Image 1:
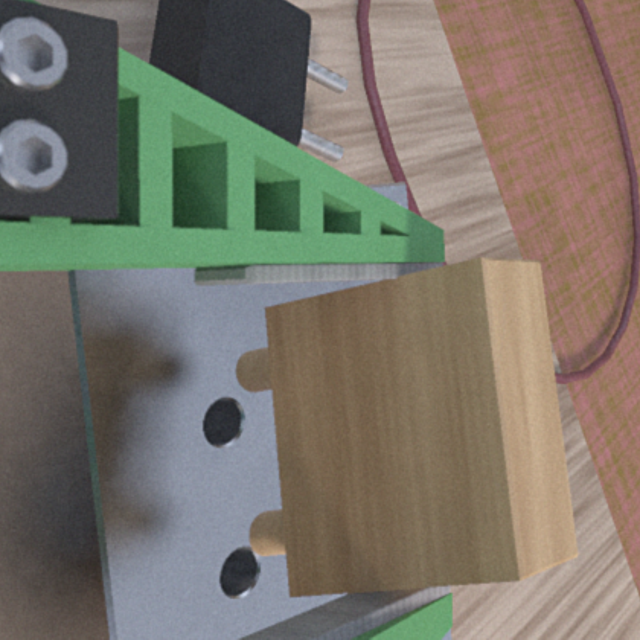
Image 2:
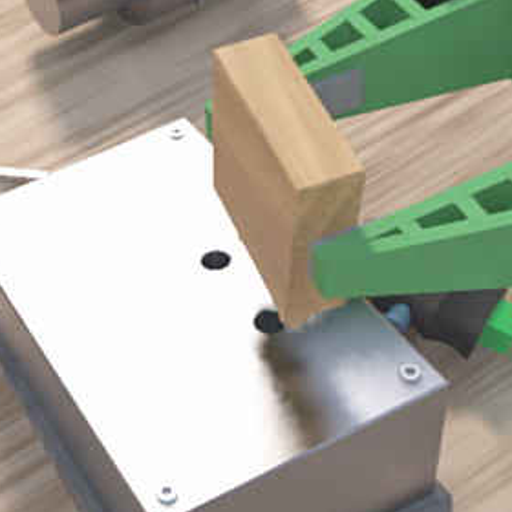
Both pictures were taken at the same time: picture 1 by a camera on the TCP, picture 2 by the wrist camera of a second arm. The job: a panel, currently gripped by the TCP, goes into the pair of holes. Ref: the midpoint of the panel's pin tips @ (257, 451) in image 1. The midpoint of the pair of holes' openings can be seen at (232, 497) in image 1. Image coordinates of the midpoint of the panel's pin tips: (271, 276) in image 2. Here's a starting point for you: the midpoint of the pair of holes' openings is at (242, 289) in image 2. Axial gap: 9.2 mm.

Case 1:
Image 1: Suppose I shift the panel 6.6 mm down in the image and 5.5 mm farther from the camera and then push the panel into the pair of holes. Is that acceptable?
Not yet. Tilt the panel's tail end 8 deg down in the image and 3 deg farther from the camera, pivoting on its tip. Turn it 9 deg counterclockwise, as seen from its tail end. Then make that move, and guide it straight in.

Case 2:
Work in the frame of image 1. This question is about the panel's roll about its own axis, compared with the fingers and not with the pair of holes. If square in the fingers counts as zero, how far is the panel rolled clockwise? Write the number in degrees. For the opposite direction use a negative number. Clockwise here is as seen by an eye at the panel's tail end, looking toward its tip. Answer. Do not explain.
2
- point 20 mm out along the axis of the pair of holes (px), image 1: (335, 505)
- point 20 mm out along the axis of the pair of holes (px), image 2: (237, 221)
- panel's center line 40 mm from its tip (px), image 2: (283, 138)
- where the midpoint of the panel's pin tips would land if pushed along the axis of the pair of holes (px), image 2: (272, 306)
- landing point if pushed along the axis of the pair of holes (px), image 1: (210, 449)

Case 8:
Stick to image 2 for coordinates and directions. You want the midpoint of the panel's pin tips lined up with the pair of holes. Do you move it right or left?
left
